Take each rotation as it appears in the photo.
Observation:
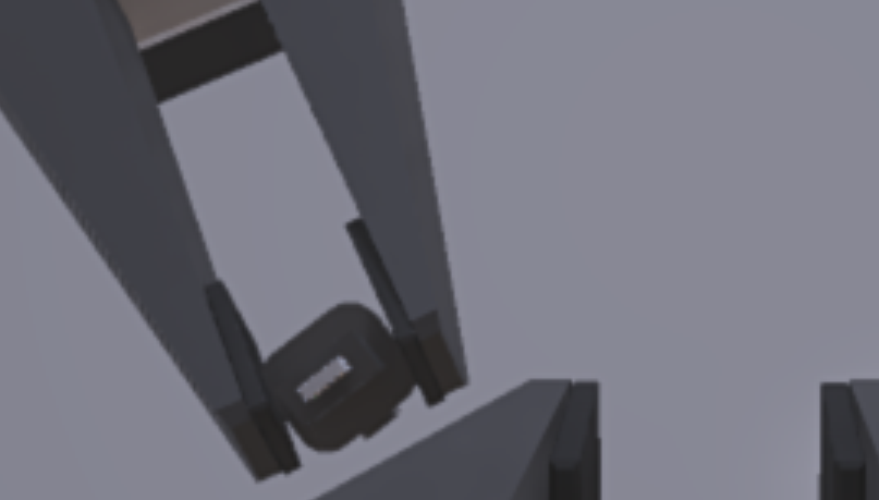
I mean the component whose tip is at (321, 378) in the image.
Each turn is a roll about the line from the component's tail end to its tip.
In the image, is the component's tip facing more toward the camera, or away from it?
Toward
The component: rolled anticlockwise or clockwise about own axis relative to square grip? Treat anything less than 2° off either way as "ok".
Anticlockwise
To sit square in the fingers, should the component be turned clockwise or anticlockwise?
Clockwise
